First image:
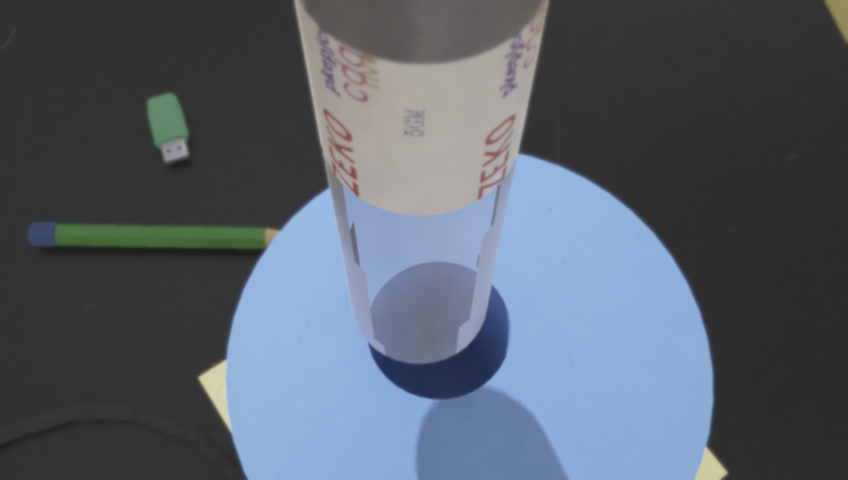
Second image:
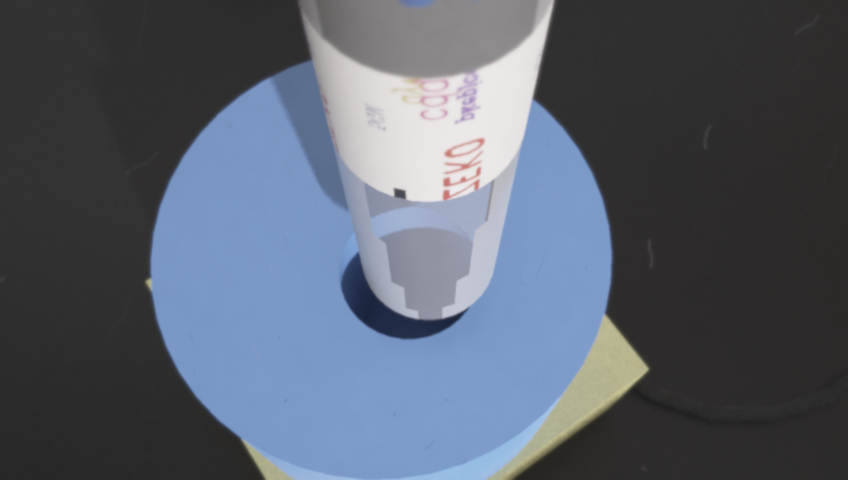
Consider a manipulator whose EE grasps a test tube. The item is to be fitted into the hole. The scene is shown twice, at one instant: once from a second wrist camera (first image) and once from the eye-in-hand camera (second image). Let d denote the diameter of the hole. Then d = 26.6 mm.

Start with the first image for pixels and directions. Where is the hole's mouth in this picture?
(438, 328)

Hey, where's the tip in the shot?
(419, 300)

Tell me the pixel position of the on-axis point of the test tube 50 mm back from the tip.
(420, 144)

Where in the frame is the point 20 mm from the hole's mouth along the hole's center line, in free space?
(441, 289)

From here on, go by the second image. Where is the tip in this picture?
(428, 256)

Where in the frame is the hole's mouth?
(409, 271)

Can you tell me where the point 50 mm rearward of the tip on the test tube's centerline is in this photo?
(427, 124)

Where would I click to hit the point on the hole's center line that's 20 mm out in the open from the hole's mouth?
(407, 230)

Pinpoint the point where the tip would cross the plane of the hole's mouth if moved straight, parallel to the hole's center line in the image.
(428, 277)

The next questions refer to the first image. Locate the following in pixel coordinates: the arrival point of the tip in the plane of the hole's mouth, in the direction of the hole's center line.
(419, 321)

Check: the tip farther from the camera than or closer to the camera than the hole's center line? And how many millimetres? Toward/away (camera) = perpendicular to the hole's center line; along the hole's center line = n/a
Farther, 1.2 mm

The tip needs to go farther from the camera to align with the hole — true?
No

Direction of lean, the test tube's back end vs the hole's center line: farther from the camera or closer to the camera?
Farther
